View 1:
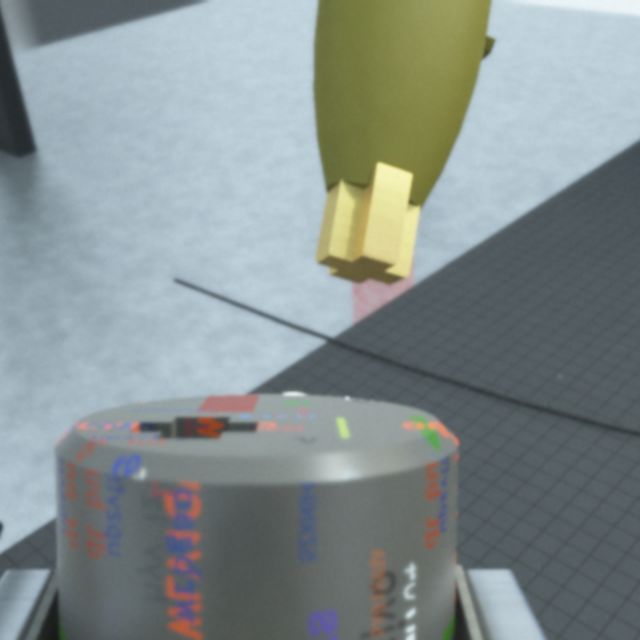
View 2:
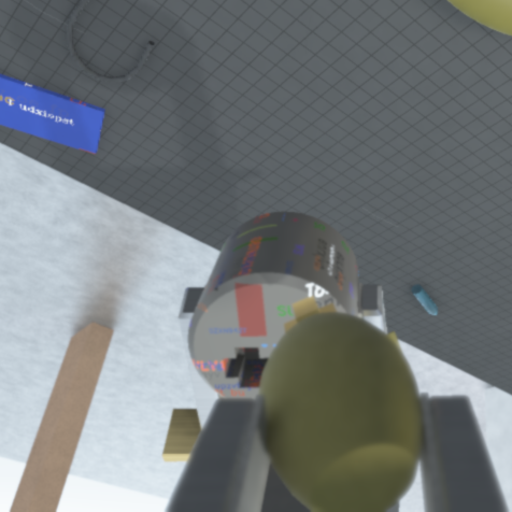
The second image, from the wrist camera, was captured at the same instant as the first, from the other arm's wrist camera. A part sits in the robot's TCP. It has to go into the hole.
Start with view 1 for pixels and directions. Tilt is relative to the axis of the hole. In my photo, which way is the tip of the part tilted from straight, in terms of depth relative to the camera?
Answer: Toward the camera
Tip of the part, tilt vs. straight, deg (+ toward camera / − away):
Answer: 17°
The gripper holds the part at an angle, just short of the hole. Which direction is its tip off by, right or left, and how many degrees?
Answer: Left, 10 degrees
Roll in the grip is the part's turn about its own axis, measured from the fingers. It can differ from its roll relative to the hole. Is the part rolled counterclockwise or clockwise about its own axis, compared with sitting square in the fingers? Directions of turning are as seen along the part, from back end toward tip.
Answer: Counterclockwise
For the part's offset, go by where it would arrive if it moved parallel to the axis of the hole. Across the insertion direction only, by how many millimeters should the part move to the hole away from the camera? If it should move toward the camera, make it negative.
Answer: -28.6 mm
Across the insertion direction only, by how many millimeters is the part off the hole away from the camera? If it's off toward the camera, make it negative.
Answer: +28.6 mm
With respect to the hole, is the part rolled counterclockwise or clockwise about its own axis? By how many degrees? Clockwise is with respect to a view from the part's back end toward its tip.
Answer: Counterclockwise, 19°
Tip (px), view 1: (361, 270)
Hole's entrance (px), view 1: (196, 427)
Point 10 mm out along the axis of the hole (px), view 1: (195, 346)
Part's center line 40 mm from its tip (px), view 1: (399, 43)
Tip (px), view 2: (312, 322)
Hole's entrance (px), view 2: (248, 367)
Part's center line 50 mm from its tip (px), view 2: (335, 394)
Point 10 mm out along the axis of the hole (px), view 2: (243, 389)
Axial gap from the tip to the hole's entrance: 19.6 mm
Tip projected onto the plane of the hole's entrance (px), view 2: (317, 284)
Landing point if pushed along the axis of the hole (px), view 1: (360, 394)
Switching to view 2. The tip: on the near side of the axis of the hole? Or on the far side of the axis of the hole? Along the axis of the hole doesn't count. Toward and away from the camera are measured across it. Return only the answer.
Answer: Near side
